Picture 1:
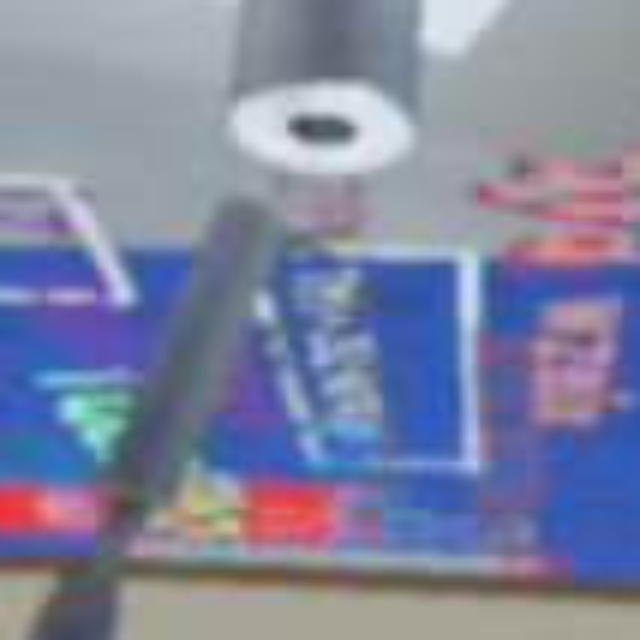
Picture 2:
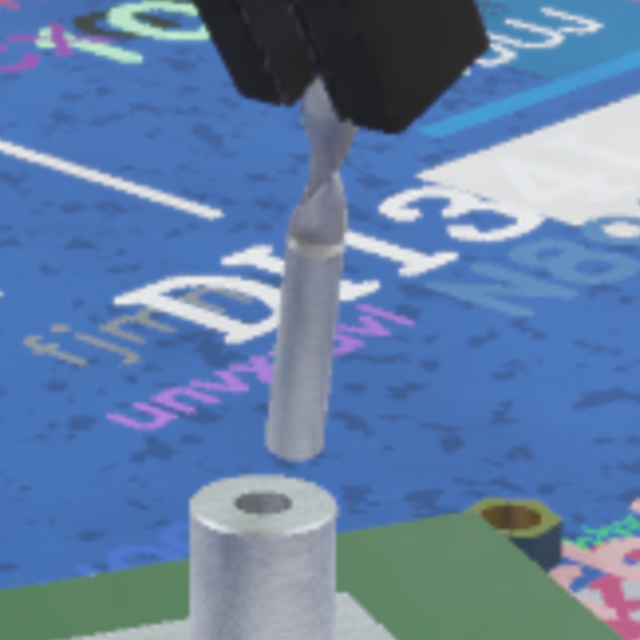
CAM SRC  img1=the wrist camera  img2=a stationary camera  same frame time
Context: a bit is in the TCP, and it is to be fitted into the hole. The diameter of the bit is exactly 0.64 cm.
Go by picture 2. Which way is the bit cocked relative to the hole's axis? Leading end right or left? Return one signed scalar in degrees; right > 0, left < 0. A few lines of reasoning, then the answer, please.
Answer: Leading end at x=293, y=446
30 mm back along its center line: x=317, y=226
If it were straight, that would be at x=296, y=188
The difference has a component of 20.5 px right
At about 9.38 px/mm, that's 20.5 / 9.38 = 2.2 mm
Its back end leans asin(2.2 / 30) = 4° that way, so its leading end points left
Final answer: -4
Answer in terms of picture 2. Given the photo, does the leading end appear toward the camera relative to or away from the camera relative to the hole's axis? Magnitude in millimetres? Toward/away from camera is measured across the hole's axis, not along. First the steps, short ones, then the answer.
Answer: Picture 2: leading end at x=293, y=446, hole at x=263, y=503
Picture 1: leading end at x=254, y=214, hole at x=322, y=130
Let g be the gap along the axis, d the offset away from picture 2's camera, and s the offset to the right in picture 2
s ≈ 3.4 mm
In picture 2 it looks 6.3 mm out along the axis: 0.92 g + 0.4 d = 6.3
In picture 1 it looks -5.3 mm across the axis (right is positive): 0.76 d - 0.65 s = -5.3
Solving: g = 8.6 mm, d = -4.1 mm
Final answer: 4.1 mm toward
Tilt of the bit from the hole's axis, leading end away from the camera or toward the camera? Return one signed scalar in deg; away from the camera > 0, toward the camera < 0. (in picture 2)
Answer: 16
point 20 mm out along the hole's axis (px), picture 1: x=305, y=343
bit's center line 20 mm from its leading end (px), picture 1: x=169, y=411
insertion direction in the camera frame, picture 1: [0.07, -0.95, 0.32]
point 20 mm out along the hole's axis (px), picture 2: x=264, y=336
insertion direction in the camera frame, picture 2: [-0.01, 0.90, 0.44]
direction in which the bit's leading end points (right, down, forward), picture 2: [-0.08, 0.73, 0.68]
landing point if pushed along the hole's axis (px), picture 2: x=293, y=518
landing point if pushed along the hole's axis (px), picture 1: x=262, y=125
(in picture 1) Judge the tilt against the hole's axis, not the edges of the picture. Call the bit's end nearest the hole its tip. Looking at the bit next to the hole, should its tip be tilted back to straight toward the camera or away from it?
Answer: Its tip should be tilted back toward the camera.
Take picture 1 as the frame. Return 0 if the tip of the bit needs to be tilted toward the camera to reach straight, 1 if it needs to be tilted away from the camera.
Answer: 0
